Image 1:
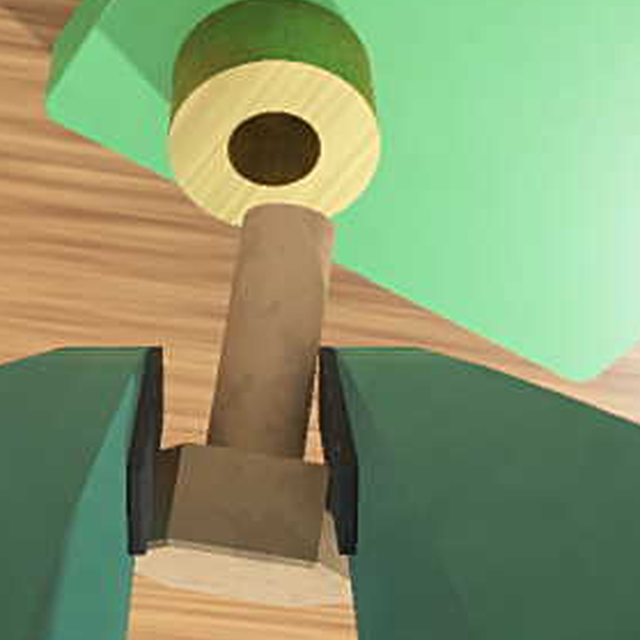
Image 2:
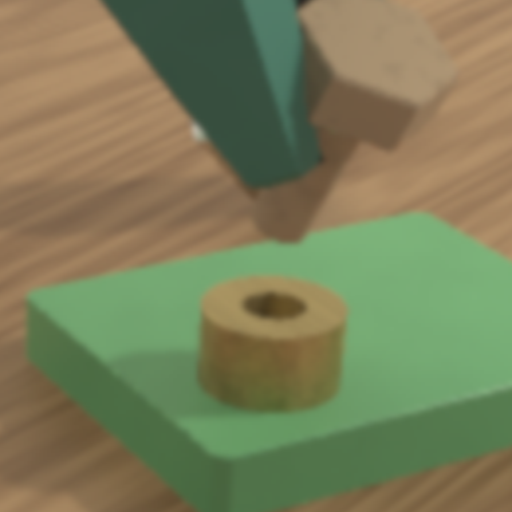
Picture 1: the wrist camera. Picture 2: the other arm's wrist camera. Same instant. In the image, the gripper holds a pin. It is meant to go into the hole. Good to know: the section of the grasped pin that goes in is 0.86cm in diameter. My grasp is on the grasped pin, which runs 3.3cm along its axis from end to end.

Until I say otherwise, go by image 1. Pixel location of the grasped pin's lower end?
[289, 223]

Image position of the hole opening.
[274, 149]

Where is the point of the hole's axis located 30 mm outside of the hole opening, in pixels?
[281, 368]

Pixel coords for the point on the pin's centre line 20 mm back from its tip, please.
[257, 430]

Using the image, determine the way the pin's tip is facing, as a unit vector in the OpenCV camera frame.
[0.15, -0.91, 0.38]

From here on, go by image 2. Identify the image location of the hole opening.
[274, 305]

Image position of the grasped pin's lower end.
[279, 222]

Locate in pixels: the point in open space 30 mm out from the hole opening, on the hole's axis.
[289, 102]

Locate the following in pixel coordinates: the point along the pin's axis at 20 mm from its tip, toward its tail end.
[337, 116]

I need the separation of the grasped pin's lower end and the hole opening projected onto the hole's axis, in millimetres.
12

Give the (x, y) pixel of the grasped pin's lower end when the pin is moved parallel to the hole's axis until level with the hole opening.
[273, 301]

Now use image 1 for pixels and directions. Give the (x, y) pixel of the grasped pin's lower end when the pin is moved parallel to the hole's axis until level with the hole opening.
[286, 144]

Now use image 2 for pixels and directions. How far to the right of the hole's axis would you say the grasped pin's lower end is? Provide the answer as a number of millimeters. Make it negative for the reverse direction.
0

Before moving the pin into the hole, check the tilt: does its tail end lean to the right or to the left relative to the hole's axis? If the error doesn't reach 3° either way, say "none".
right

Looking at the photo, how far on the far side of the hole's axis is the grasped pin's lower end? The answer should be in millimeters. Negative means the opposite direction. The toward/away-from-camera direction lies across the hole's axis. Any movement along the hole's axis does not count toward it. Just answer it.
1

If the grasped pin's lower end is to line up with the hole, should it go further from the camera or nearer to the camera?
nearer

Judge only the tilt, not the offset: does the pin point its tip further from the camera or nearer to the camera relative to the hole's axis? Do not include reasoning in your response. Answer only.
further

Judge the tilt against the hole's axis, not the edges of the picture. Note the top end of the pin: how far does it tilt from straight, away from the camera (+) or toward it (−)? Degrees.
-19°
